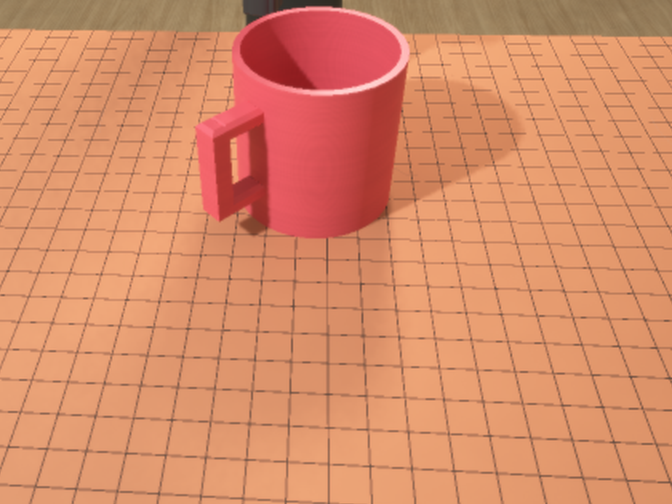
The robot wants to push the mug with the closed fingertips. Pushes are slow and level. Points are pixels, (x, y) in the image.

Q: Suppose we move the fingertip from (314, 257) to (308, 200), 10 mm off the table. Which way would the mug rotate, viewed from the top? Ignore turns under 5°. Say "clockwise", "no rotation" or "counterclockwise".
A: no rotation
